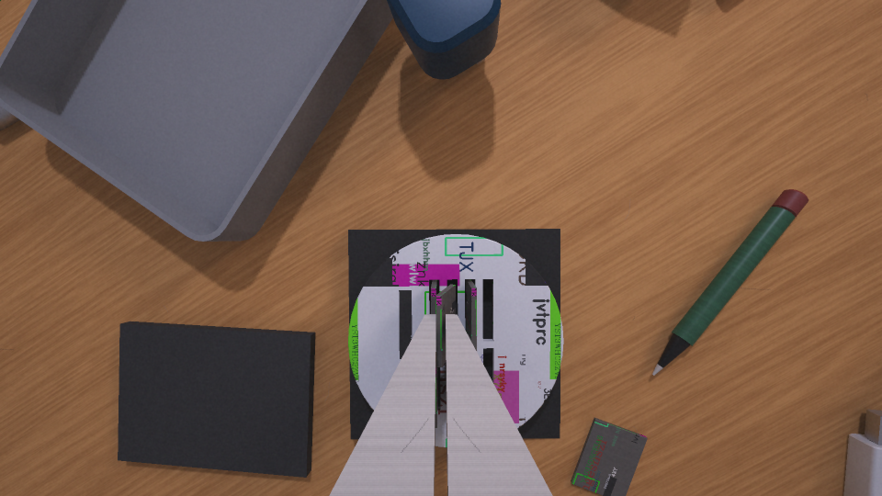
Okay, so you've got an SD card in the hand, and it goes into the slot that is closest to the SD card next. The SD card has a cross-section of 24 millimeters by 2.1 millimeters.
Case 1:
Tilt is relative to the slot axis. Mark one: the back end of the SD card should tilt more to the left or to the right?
right
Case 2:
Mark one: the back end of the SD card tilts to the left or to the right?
left
